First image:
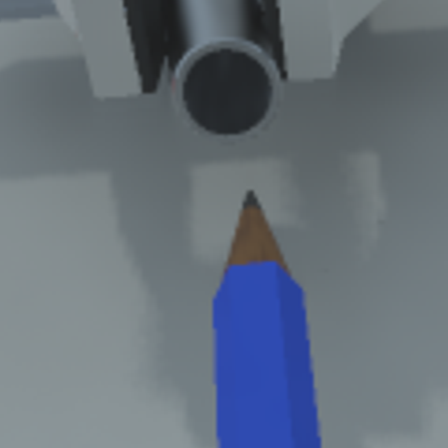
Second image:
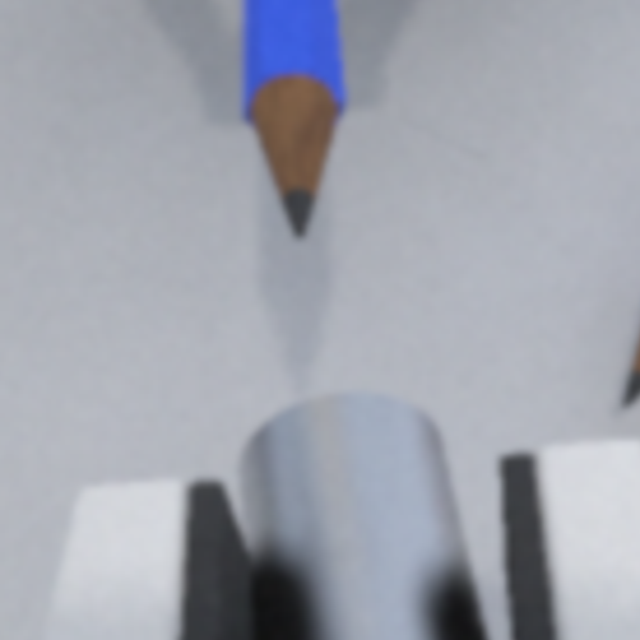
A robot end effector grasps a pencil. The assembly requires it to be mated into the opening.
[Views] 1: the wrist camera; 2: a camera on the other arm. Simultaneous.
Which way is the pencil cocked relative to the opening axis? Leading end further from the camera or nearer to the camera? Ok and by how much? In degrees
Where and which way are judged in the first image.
Nearer, 3°
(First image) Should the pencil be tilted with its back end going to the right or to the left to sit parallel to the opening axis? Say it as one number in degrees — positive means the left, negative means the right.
-4
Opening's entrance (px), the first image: (227, 93)
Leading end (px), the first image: (250, 193)
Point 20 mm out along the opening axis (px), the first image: (241, 164)
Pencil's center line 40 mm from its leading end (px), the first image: (266, 413)
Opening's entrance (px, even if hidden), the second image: (341, 459)
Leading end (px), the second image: (299, 234)
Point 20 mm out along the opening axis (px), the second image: (312, 287)
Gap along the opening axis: 27.5 mm
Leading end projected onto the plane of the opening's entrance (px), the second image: (336, 461)
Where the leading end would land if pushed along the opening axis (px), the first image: (230, 93)
